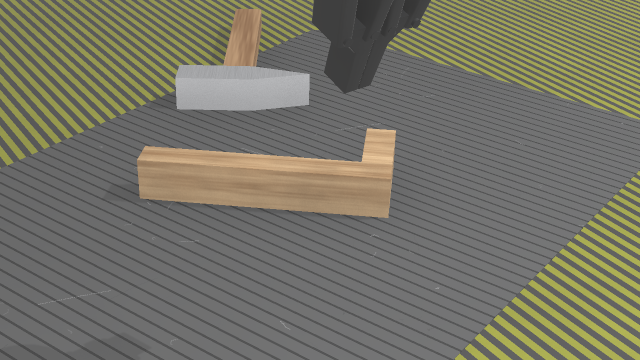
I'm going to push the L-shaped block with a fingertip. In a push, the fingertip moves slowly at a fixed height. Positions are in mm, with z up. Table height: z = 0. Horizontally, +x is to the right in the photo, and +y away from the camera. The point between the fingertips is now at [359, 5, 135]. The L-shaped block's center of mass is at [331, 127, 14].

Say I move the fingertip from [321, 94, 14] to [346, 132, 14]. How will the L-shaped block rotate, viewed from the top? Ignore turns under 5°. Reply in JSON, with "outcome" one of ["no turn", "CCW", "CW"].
{"outcome": "CCW"}
